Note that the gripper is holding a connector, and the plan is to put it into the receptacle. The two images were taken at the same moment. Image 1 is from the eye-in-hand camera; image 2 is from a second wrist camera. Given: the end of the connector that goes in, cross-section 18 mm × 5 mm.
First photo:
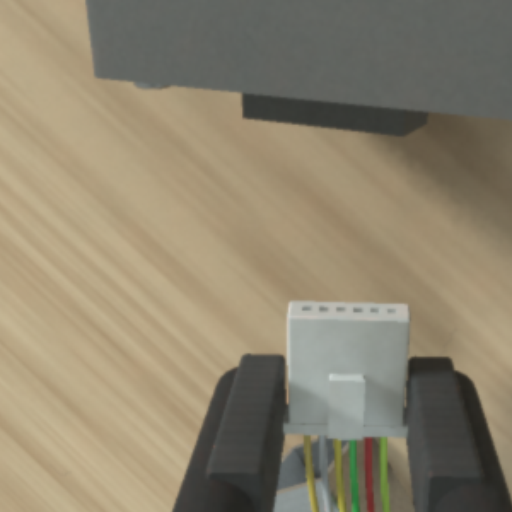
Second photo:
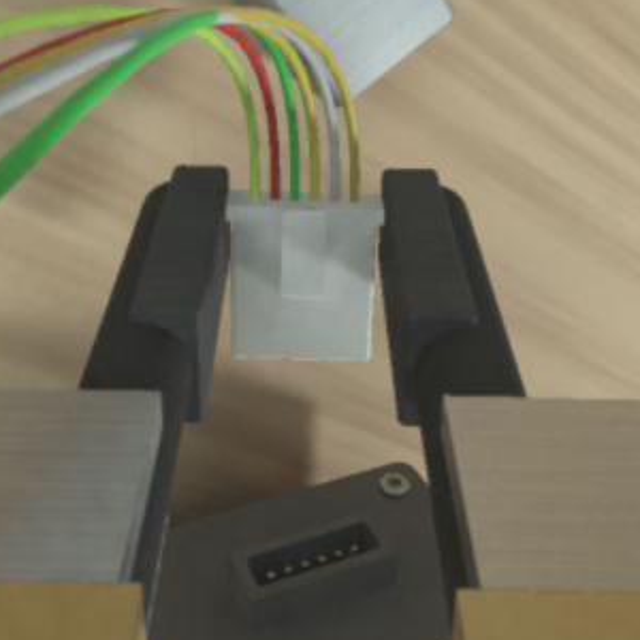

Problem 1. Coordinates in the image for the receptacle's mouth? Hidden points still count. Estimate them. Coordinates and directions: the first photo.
[334, 121]
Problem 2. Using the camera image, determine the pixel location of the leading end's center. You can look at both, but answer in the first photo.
[349, 309]
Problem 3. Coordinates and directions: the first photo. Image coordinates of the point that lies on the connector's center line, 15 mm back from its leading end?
[346, 393]
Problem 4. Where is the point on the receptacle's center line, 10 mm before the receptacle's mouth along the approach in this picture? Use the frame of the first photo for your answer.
[333, 198]
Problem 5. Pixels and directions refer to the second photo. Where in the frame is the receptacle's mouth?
[313, 552]
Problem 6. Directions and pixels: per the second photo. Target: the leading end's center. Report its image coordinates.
[300, 350]
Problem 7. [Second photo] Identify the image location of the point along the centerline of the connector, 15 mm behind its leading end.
[303, 245]
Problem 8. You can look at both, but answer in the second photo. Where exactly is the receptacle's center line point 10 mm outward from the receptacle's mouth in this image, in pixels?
[315, 493]
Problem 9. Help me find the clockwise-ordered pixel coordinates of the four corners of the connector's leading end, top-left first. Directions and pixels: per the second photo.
[233, 338], [367, 342], [369, 362], [230, 358]
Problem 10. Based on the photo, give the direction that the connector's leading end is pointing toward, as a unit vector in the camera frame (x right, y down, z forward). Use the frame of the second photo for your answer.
[-0.03, 0.96, 0.28]
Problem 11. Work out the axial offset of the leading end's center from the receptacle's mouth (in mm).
29
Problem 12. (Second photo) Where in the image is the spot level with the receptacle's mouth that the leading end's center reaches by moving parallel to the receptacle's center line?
[296, 522]
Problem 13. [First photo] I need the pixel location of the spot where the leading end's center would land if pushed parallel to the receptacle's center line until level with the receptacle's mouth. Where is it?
[354, 113]
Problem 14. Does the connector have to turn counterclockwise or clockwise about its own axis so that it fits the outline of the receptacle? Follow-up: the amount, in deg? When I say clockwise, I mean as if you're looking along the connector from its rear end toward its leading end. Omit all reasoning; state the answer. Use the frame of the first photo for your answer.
23.8° counterclockwise
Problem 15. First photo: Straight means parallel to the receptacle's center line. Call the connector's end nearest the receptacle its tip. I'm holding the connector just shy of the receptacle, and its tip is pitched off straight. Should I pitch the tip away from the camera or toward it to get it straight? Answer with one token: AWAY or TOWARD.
AWAY
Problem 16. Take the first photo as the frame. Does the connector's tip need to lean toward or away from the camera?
It needs to lean away from the camera.
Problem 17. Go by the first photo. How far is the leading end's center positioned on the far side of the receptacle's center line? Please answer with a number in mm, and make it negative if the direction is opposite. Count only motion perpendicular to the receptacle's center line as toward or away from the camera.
5
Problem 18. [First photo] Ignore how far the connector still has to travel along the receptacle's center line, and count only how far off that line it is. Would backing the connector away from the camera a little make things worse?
Yes
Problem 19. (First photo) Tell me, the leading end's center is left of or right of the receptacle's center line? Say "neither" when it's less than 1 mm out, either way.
right
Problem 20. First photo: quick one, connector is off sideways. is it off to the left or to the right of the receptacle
to the right
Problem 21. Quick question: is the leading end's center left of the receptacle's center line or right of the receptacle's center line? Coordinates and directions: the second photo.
left
